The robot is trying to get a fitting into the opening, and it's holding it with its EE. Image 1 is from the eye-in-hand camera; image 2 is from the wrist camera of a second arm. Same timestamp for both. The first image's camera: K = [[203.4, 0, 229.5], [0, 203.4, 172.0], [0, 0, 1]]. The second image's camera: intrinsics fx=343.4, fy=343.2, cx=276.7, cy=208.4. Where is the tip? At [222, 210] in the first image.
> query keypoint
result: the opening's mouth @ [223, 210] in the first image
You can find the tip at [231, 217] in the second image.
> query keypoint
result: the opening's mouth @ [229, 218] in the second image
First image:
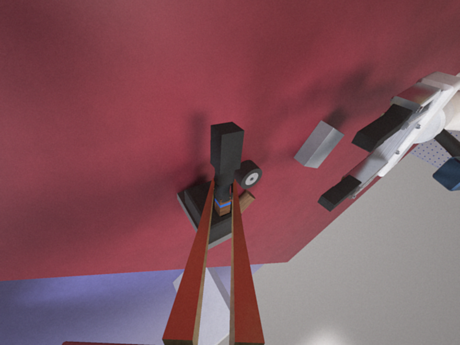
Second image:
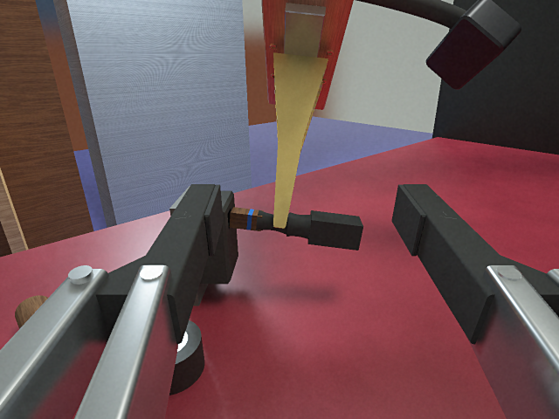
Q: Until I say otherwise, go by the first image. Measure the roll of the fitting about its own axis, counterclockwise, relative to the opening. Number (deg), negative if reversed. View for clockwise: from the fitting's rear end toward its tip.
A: -3
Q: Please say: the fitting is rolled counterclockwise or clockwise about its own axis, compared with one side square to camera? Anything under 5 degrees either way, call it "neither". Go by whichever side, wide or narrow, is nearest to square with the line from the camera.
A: counterclockwise
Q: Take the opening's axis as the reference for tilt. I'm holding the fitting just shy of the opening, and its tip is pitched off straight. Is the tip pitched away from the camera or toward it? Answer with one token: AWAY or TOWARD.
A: TOWARD
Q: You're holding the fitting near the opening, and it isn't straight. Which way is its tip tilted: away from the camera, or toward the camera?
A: toward
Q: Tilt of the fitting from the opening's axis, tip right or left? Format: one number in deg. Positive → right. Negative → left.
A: 4
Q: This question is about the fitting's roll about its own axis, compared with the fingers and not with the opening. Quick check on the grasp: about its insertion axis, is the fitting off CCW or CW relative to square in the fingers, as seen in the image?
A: CCW
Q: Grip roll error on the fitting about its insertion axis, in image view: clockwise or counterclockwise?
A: counterclockwise
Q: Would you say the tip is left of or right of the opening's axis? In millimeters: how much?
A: 1.2 mm left
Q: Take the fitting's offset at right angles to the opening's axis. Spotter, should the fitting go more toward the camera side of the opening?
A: No
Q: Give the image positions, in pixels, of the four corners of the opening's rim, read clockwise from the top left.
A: [215, 208], [225, 204], [231, 212], [221, 217]
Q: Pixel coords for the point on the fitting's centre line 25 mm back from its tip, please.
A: [223, 190]
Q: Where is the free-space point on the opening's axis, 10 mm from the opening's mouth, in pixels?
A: [224, 203]
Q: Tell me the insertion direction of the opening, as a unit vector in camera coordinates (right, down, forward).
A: [-0.12, 0.73, 0.67]
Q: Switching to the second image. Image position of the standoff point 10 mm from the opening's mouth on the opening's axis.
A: [245, 218]
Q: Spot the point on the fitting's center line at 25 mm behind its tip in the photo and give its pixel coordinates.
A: [269, 221]
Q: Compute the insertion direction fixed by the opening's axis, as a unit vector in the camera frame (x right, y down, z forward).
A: [-1.00, -0.01, 0.06]
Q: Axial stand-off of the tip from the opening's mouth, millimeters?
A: 0.8 mm
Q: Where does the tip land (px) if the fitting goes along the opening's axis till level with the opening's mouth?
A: [230, 217]
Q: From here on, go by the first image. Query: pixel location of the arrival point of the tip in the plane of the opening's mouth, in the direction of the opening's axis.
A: [222, 211]
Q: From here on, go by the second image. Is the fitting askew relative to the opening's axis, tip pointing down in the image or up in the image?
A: up
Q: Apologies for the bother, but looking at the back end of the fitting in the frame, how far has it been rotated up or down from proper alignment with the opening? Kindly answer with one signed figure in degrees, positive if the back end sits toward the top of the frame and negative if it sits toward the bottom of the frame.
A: -7°
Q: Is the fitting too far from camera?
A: Yes
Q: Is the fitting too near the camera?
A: No
